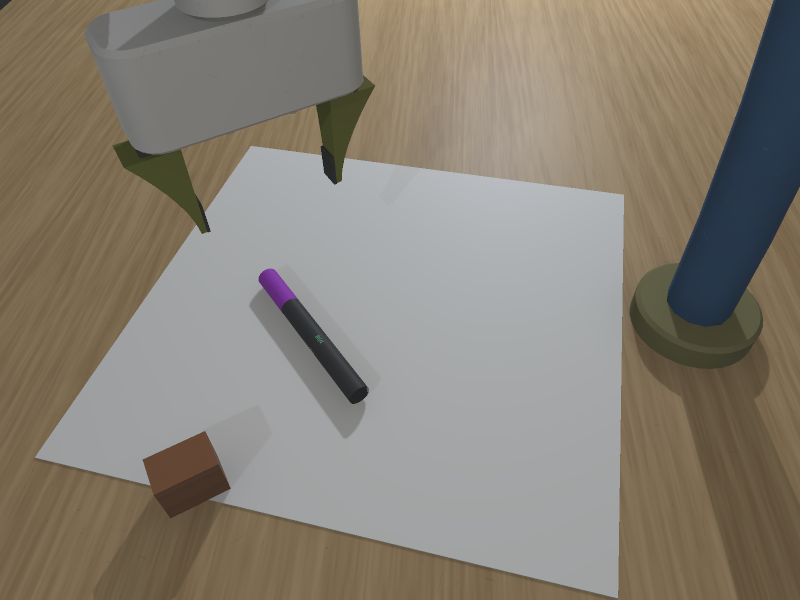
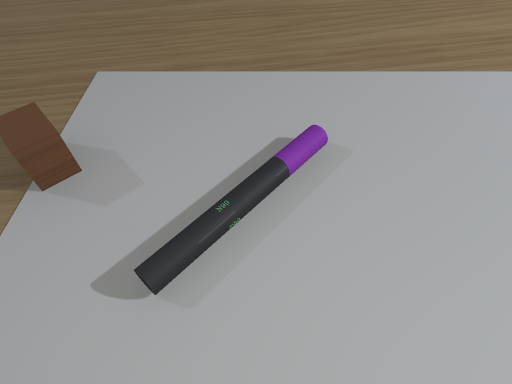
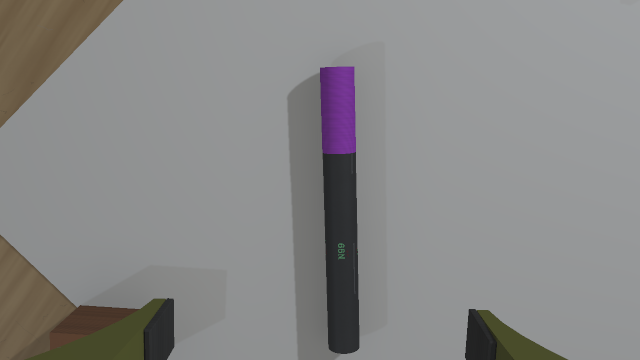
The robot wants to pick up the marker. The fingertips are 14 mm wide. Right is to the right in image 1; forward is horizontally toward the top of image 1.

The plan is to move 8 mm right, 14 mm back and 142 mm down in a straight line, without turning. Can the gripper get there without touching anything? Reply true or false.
false
